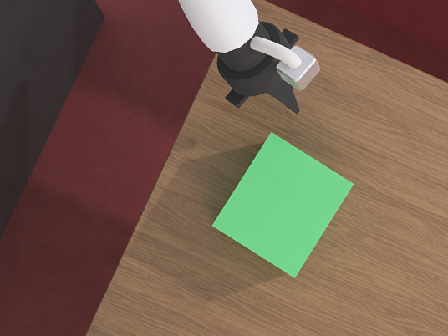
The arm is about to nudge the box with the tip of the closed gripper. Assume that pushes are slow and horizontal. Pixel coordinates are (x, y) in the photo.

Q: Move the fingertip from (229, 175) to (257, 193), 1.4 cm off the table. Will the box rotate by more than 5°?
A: No.
